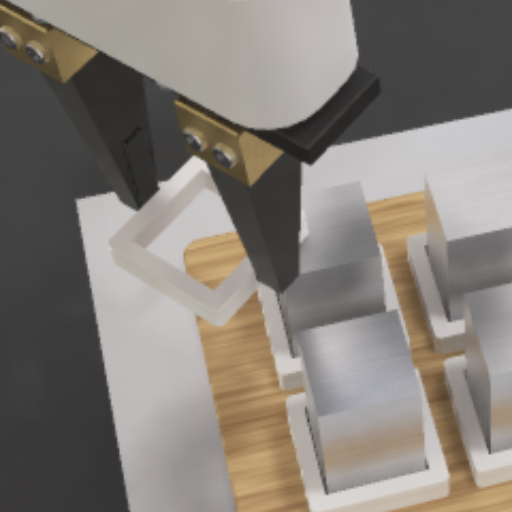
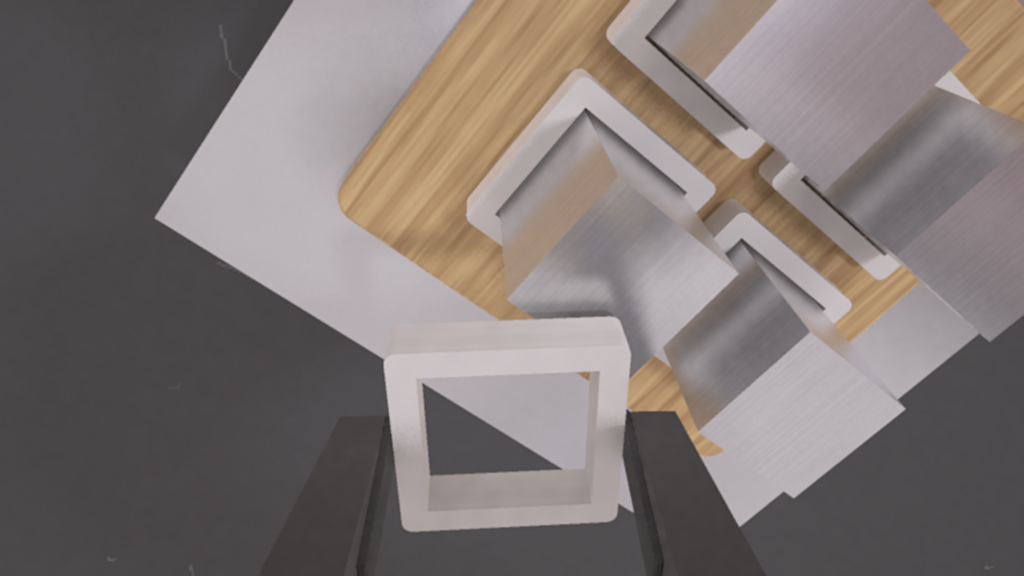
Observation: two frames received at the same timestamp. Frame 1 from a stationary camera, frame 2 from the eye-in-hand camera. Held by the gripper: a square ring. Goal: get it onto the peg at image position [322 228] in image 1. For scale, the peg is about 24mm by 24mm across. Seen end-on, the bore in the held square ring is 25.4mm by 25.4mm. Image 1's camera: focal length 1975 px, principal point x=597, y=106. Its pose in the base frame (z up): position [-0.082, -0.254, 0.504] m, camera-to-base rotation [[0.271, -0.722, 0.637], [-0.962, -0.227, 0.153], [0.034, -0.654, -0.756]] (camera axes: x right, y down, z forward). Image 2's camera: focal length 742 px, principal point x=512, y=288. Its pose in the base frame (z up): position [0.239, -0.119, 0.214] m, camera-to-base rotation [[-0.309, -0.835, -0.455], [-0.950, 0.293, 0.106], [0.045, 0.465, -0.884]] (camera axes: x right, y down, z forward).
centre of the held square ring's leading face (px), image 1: x=211, y=247
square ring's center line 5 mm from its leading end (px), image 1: x=209, y=235
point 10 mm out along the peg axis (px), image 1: x=319, y=203
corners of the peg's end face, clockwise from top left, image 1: x=263, y=201, x=359, y=180, x=381, y=255, x=282, y=277
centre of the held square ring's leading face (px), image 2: x=506, y=411
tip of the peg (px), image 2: x=622, y=286
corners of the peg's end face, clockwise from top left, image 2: x=618, y=175, x=738, y=273, x=626, y=382, x=506, y=299
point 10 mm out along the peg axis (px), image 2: x=635, y=321
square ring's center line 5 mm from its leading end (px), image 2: x=508, y=432
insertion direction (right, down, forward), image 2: [-0.05, -0.47, 0.88]
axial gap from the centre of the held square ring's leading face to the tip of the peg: 1.7 mm
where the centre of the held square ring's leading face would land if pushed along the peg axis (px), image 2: x=506, y=404
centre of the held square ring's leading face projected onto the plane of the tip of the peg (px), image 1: x=212, y=251
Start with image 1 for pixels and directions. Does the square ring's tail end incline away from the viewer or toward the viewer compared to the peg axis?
toward
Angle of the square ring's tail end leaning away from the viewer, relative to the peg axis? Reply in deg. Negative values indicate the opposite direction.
-2
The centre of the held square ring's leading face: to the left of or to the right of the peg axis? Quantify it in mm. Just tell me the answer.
left, 26.6 mm
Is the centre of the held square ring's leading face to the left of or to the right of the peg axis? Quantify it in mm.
left, 26.6 mm
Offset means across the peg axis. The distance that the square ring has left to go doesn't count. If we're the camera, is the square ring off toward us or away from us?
toward us
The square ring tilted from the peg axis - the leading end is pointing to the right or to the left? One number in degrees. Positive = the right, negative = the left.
1
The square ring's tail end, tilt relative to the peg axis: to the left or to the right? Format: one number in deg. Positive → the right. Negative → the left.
-1
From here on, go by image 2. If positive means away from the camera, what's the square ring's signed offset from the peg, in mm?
+16.9 mm
